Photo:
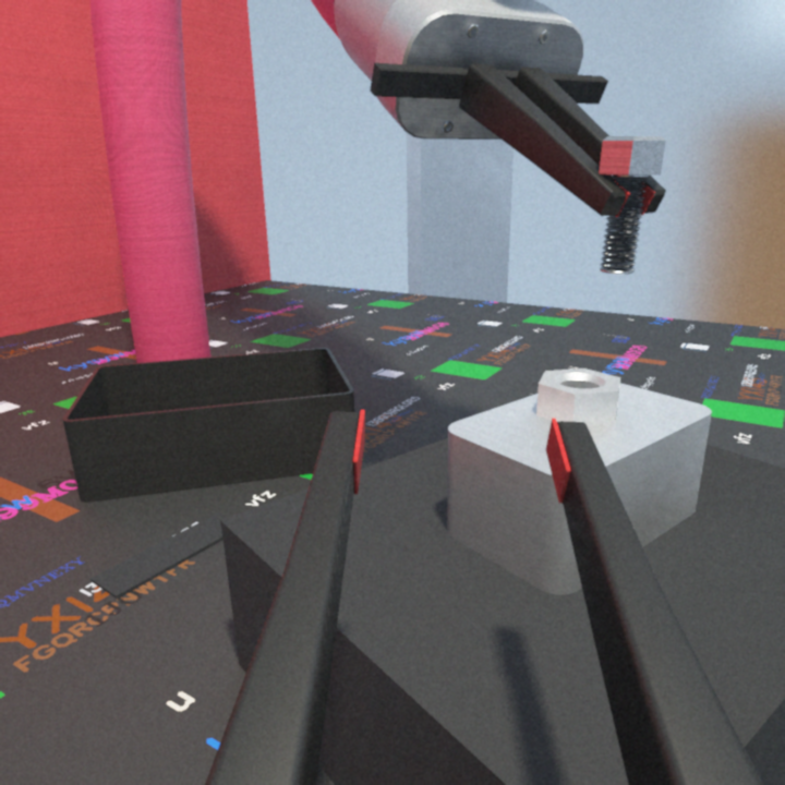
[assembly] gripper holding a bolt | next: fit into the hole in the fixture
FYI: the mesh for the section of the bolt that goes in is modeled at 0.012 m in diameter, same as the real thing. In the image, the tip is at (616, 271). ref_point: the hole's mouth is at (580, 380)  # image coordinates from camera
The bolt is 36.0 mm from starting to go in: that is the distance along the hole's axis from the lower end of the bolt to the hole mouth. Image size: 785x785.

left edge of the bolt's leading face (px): (599, 270)
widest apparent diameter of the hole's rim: 40 px
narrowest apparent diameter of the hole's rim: 12 px
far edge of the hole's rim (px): (580, 374)
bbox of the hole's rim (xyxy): [560, 374, 600, 386]
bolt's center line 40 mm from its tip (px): (633, 146)
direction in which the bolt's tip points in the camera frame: [0.00, 0.92, 0.38]
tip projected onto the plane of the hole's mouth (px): (606, 370)

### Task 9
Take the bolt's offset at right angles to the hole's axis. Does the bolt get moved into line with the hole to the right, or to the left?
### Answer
left

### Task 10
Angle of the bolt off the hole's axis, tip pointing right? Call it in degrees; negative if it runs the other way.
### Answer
-2

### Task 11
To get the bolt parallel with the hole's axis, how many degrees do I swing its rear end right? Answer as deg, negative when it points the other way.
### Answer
-2

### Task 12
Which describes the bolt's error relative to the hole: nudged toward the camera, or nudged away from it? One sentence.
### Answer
It's nudged away from the camera.

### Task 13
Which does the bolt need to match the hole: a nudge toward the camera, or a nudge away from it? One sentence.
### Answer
It needs a nudge toward the camera.
